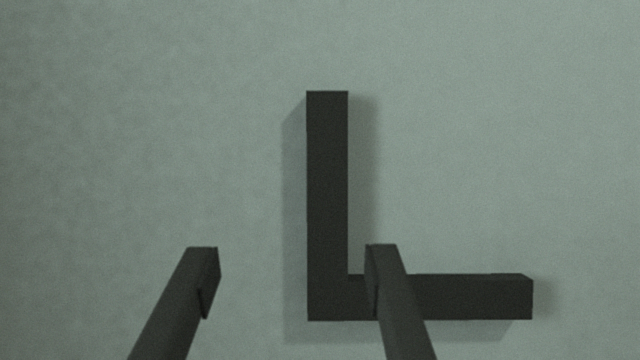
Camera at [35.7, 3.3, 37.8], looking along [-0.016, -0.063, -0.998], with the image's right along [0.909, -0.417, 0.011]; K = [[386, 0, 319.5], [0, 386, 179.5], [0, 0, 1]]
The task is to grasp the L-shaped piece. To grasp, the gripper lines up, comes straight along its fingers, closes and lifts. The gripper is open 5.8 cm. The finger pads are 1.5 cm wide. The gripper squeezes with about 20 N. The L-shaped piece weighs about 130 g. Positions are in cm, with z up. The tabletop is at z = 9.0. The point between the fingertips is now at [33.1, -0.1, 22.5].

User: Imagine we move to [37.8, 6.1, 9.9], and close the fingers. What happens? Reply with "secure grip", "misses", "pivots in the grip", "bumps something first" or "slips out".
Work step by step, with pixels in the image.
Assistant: Open fingertips: [285, 108] and [366, 107]
Their height above the table: 0.9 cm
Way in: clear.
The fingers overlap it by 1.1 cm from their tips.
Width at the pads: 2.8 cm
Once gripped, the pads press on it head-on.
Weight: about 130 g
Center of mass: [376, 247]
The pads can hold that.
Answer: secure grip

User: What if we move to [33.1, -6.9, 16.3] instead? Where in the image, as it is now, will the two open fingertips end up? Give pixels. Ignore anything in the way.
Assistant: [298, 337] and [399, 335]

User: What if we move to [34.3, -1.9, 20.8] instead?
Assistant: [271, 275] and [401, 273]
